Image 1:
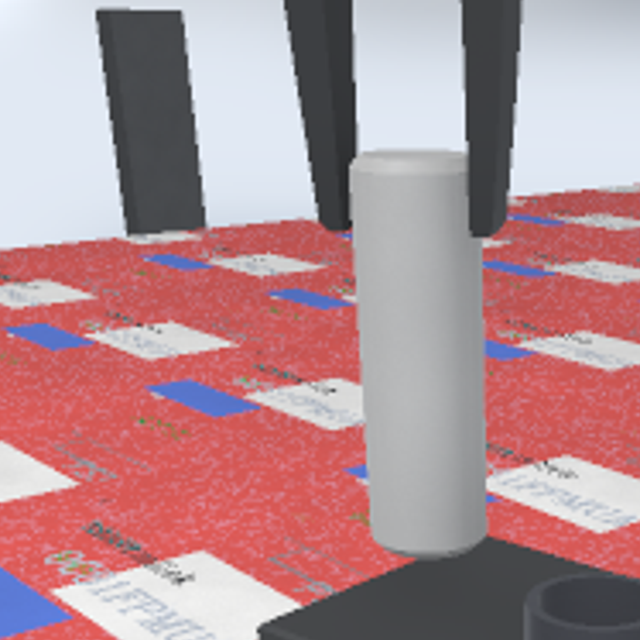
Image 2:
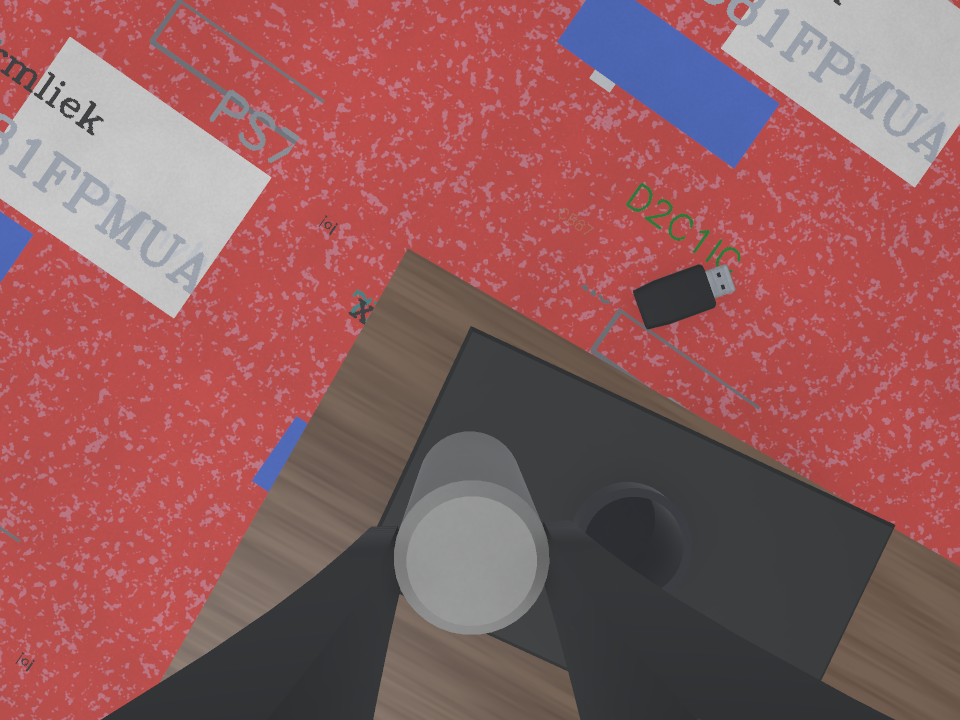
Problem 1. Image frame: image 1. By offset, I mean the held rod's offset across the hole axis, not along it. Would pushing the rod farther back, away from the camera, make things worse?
Yes

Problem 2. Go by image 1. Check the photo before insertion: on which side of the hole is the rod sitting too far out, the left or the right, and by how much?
The left, 32.4 mm
